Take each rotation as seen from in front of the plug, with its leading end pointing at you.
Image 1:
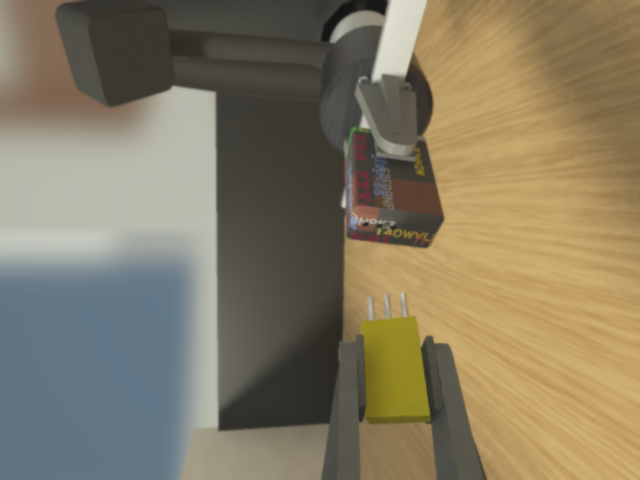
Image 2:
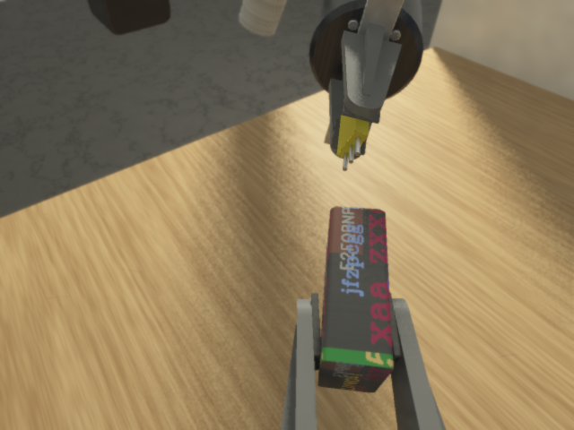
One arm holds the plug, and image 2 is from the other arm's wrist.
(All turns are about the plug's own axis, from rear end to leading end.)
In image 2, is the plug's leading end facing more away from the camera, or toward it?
Toward
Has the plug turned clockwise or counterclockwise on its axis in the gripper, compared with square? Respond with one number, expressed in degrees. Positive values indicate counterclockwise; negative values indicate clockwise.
-13
